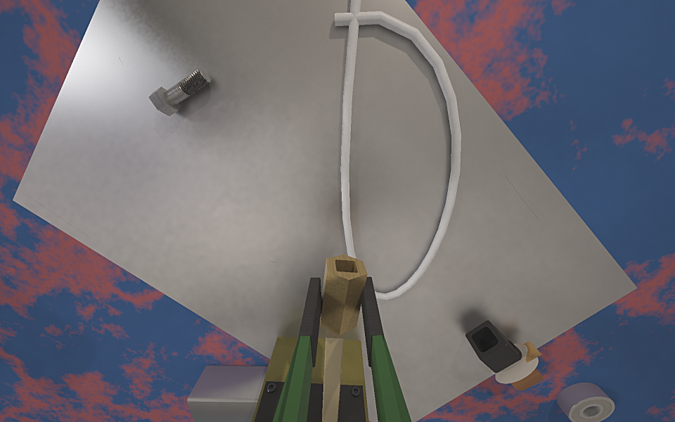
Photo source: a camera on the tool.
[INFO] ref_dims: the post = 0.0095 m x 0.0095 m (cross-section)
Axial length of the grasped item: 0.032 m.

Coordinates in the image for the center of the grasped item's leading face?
(337, 318)
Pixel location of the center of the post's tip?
(334, 330)
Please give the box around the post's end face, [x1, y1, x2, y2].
[325, 322, 344, 338]
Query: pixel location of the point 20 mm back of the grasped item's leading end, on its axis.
(342, 286)
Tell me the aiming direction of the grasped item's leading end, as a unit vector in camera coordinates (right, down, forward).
[-0.13, 0.94, 0.33]
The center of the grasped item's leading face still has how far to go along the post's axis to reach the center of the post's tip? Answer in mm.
9.2 mm
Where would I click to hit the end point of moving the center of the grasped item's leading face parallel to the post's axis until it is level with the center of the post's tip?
(336, 332)
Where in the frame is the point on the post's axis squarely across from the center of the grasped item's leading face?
(335, 316)
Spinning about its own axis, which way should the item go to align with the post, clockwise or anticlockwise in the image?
It should go clockwise.
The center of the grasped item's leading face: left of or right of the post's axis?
right
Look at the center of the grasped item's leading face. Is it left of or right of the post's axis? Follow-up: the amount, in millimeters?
0.9 mm right
